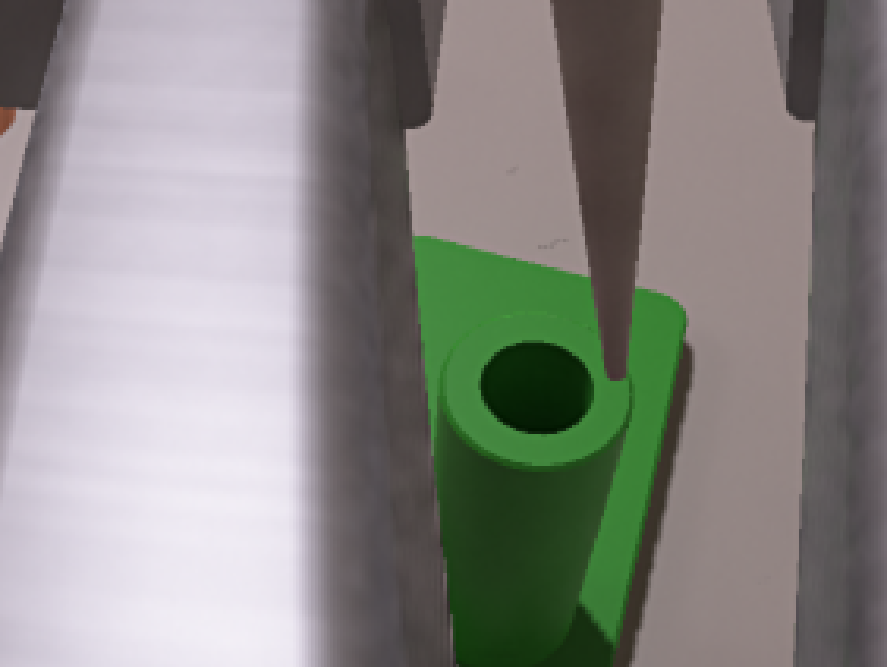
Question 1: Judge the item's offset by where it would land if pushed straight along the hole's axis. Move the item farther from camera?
Yes
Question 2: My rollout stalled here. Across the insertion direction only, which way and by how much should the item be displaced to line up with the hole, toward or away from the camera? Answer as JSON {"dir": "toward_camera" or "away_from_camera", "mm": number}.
{"dir": "away_from_camera", "mm": 3.0}
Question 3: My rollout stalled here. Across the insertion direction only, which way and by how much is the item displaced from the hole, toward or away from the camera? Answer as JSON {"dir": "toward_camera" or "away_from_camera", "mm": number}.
{"dir": "toward_camera", "mm": 3.0}
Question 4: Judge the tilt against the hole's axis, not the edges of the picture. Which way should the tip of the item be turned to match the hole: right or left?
Left
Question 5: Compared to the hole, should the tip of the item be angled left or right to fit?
Left.
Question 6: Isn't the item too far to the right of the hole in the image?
Yes
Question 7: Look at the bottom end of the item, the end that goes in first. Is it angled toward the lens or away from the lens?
toward
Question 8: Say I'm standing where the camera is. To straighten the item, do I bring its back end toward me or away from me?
Toward
